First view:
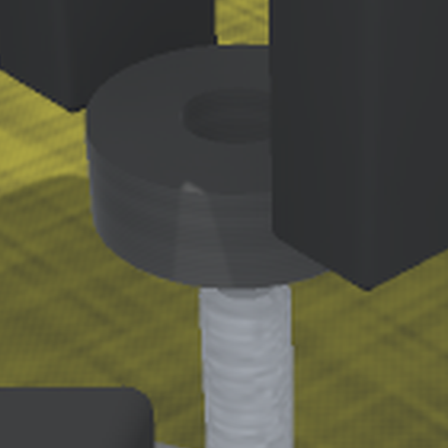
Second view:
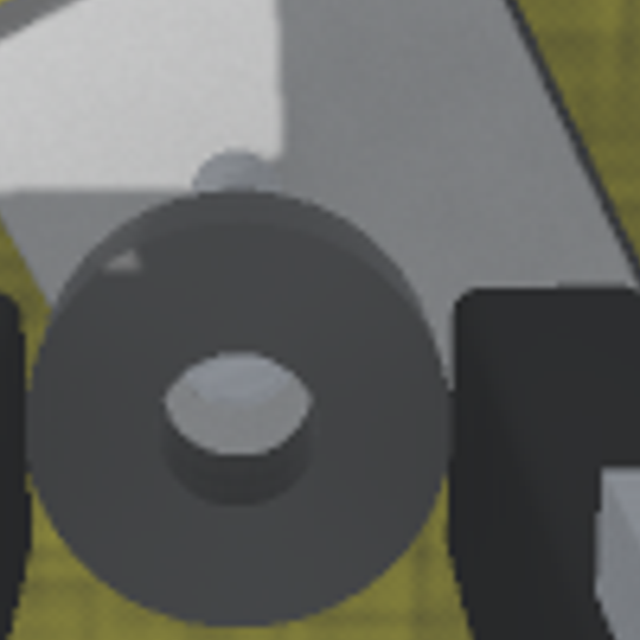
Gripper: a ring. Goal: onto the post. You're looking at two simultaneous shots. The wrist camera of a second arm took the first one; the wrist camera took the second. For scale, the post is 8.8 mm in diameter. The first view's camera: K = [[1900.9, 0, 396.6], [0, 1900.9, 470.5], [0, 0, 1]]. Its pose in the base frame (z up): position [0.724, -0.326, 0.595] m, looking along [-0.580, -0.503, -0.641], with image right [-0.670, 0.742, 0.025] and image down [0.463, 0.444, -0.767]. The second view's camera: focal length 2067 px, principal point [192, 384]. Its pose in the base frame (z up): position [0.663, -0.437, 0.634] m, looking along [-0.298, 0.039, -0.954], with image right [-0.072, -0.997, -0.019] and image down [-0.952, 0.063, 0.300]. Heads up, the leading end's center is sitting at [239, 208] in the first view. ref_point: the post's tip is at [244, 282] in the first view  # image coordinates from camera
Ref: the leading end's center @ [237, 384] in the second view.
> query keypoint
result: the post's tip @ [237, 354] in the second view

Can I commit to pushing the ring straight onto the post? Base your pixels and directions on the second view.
Yes. It's lined up and straight, so guide it straight on.
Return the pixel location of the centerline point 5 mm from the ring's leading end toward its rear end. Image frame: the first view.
[238, 161]
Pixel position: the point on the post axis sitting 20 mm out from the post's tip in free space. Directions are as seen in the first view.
[238, 93]
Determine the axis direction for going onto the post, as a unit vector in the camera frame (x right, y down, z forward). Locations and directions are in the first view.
[-0.02, 0.77, 0.64]
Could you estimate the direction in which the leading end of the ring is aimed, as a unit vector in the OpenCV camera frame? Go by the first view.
[-0.02, 0.77, 0.64]
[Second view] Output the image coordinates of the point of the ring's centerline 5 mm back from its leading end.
[237, 408]
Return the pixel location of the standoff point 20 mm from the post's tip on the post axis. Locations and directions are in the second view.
[238, 447]
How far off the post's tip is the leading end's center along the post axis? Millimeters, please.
8 mm
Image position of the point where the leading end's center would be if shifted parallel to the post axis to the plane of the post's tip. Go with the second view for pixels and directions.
[237, 349]
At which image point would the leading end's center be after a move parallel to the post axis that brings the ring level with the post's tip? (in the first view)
[242, 283]
